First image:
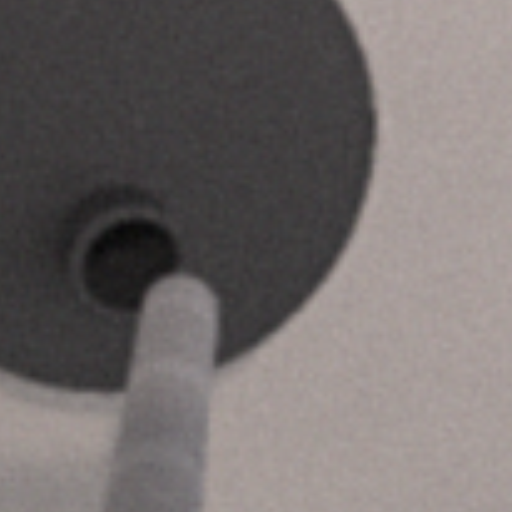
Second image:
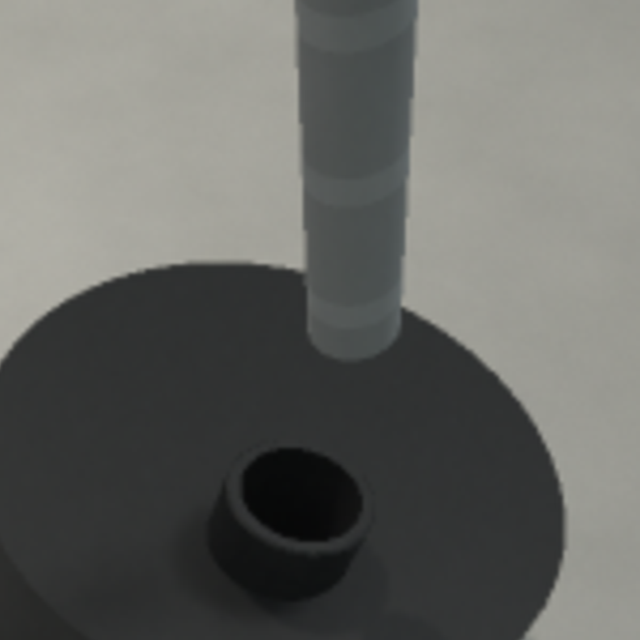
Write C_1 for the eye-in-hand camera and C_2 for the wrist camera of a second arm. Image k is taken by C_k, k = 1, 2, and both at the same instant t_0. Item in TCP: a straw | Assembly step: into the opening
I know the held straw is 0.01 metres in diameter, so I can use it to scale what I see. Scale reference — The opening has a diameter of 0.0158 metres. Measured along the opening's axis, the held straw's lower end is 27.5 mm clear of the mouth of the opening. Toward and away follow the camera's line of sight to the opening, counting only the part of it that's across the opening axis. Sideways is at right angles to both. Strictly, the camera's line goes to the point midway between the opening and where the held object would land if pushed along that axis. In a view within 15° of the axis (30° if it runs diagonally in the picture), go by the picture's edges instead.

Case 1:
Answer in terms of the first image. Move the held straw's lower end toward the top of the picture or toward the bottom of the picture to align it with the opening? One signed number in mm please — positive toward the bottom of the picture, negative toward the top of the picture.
4
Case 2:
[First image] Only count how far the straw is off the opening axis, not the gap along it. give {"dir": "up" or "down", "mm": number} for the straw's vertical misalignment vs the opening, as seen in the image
{"dir": "up", "mm": 4}
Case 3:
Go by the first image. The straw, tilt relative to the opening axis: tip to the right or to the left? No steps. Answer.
right
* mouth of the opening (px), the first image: (131, 265)
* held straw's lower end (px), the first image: (180, 310)
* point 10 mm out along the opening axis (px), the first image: (148, 289)
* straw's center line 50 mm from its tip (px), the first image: (153, 504)
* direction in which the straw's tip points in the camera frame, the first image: [-0.04, -0.30, 0.95]
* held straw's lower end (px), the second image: (353, 324)
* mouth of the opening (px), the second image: (300, 494)
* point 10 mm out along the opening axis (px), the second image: (324, 445)
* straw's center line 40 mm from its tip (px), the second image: (355, 61)
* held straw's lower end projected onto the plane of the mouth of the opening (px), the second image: (286, 472)
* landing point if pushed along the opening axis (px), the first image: (130, 241)
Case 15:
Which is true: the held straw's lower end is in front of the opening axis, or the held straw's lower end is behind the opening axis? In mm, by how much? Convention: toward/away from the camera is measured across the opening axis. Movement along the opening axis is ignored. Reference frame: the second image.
behind, 3 mm
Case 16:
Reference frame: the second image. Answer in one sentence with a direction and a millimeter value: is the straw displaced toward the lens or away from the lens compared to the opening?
It is displaced 3 mm away from the lens.
